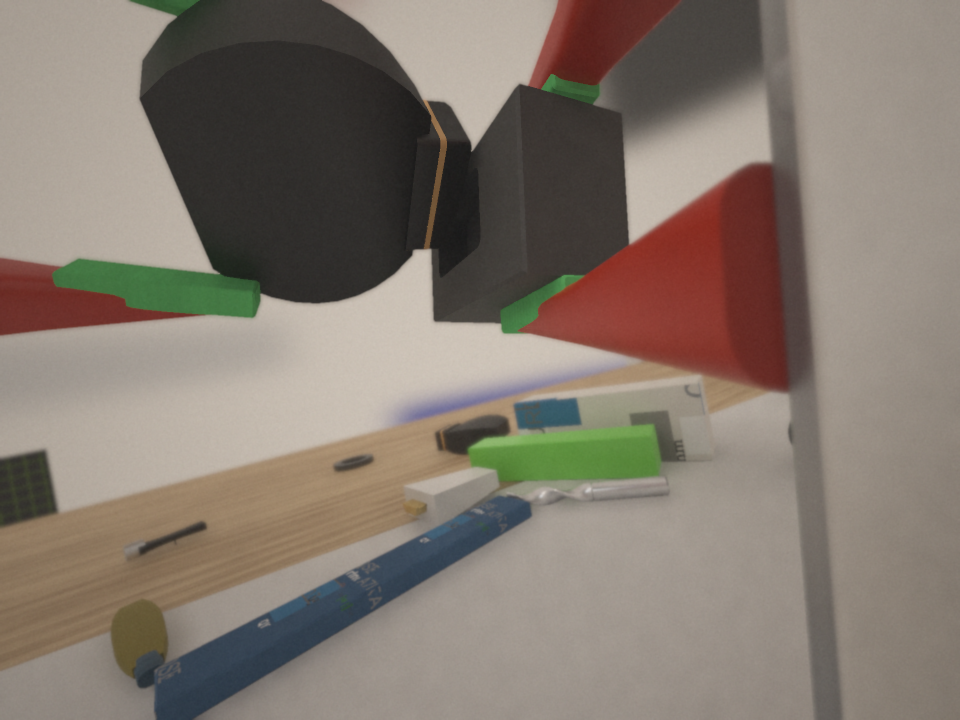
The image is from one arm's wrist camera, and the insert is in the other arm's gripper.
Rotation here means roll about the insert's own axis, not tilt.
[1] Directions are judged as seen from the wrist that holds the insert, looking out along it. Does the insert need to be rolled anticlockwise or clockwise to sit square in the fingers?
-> anticlockwise
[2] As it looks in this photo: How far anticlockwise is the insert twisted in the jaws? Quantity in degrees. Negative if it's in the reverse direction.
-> -27.7
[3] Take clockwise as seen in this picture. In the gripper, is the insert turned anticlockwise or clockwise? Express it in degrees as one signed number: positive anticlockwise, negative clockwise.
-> -27.7
